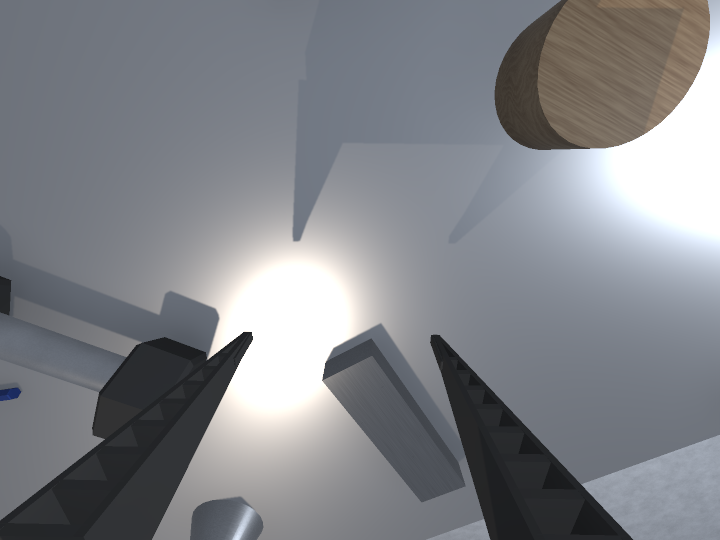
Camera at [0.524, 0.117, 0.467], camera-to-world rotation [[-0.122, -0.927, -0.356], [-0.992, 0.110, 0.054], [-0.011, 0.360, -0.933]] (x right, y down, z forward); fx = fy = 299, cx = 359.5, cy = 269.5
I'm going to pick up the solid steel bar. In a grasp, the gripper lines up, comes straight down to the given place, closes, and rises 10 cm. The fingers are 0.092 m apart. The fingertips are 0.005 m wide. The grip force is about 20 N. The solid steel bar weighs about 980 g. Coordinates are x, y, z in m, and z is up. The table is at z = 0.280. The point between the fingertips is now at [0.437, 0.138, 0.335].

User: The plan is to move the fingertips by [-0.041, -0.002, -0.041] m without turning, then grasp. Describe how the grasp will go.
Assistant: It slips out as the fingers close.
